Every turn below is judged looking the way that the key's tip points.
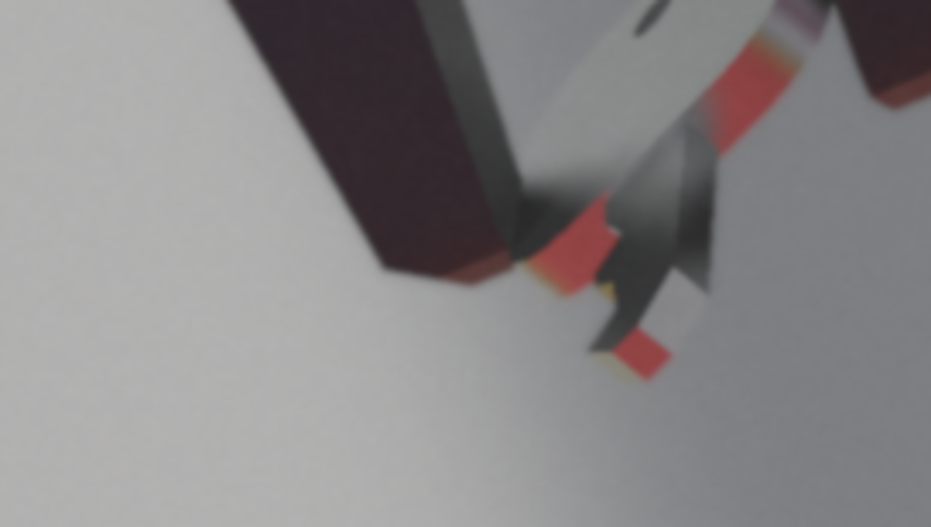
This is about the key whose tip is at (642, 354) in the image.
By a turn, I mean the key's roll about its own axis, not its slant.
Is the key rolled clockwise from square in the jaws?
yes
